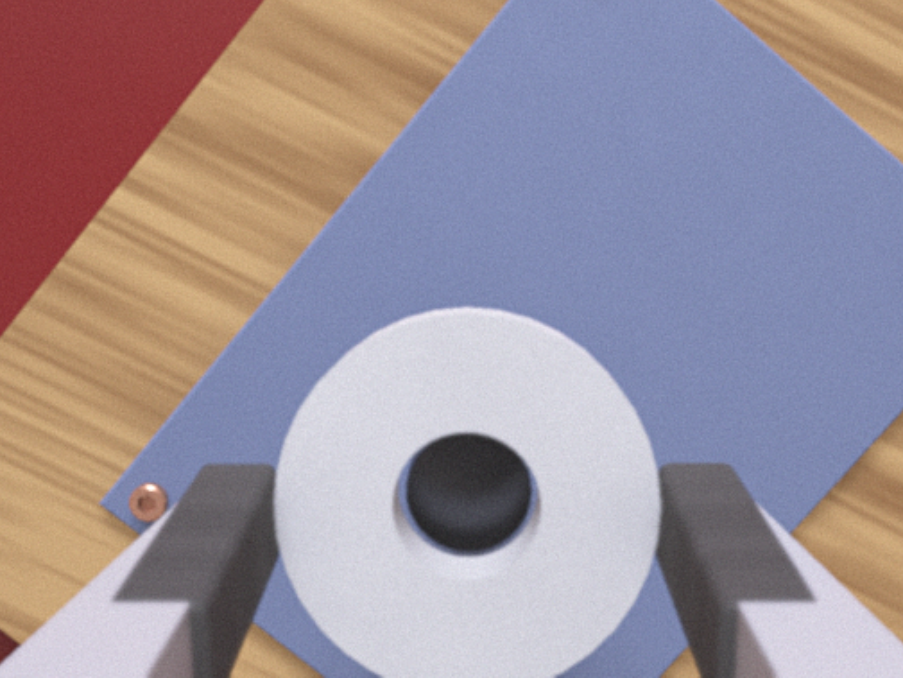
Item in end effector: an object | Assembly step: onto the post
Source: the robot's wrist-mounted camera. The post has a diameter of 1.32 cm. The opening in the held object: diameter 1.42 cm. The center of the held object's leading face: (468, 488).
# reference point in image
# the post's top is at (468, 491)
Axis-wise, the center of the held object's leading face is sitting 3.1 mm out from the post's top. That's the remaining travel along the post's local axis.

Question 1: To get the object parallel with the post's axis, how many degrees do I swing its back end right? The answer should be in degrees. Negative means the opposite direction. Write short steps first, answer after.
Leading end at (468, 488)
10 mm back along its center line: (465, 517)
If it were straight, that would be at (467, 527)
The difference has a component of 1.6 px left
At about 10.97 px/mm, that's 1.6 / 10.97 = 0.1 mm
Its back end leans asin(0.1 / 10) = 1° that way, so its leading end points right
Final answer: 1
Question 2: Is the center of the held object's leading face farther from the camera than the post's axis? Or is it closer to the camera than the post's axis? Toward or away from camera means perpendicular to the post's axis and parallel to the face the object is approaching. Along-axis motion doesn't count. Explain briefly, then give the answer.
Leading end at (468, 488), post at (468, 491)
Gap along the axis ≈ 3.1 mm
Pushed straight on, it lands at (468, 477)
Its miss has a component of 14.2 px closer to the camera
Scale that way ≈ 9.23 px/mm
Offset = 14.2 / 9.23 = 1.5 mm
Final answer: Closer
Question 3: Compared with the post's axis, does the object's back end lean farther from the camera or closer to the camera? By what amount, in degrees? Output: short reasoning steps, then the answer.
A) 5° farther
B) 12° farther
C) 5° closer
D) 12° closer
Leading end at (468, 488)
10 mm back along its center line: (465, 517)
If it were straight, that would be at (467, 527)
The difference has a component of 9.9 px closer to the camera
At about 10.52 px/mm, that's 9.9 / 10.52 = 0.9 mm
Its back end leans asin(0.9 / 10) = 5° that way, so its leading end points farther from the camera
Final answer: C
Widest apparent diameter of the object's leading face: 361 px
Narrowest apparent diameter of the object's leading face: 355 px
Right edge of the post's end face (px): (531, 493)
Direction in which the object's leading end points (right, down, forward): [0.02, -0.03, 1.00]
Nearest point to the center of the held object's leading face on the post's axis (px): (468, 502)
